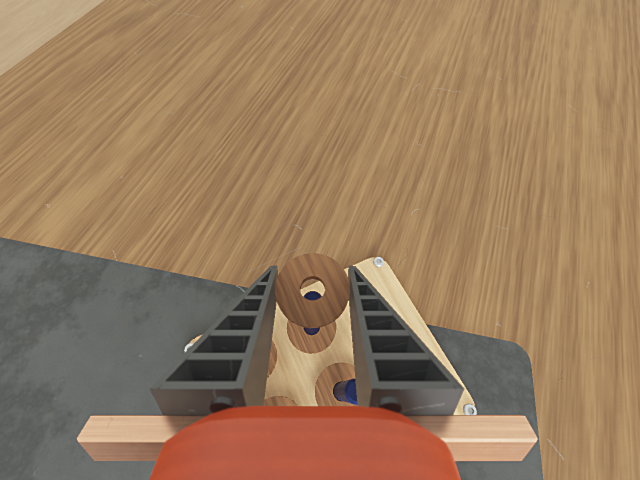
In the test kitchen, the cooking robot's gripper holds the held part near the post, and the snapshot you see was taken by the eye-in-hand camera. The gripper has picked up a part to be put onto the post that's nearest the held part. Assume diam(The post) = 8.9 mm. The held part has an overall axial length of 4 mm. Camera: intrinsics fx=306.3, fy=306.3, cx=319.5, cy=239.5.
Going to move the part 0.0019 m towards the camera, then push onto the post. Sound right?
Not yet. Swing the part's tail end 2° away from the camera, pivoting on its leading end. Then make that move, and guide it straight on.
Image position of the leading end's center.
[312, 290]
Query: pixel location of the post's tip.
[312, 300]
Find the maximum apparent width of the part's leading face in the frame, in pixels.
73 px
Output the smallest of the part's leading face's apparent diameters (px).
71 px
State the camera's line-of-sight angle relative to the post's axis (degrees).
15°
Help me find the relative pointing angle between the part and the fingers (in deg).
56°
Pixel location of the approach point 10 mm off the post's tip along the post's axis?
[313, 293]
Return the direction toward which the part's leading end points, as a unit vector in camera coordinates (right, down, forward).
[0.00, 0.41, 0.91]
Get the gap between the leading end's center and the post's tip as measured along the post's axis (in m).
0.0073 m
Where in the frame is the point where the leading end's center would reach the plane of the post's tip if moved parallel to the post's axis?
[312, 296]
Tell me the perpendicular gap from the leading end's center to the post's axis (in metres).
0.0019 m
